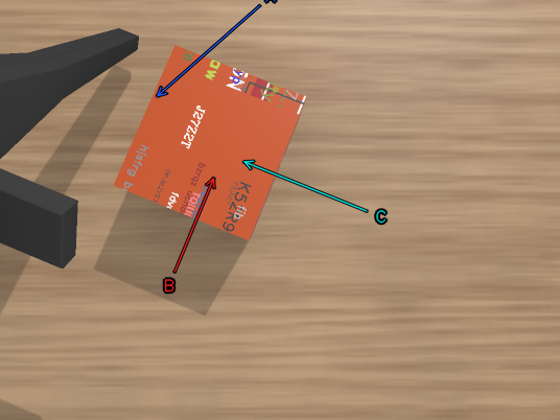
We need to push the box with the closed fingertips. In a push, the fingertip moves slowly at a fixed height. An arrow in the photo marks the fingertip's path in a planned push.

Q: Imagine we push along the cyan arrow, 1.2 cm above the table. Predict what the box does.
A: It slides along with almost no turn.
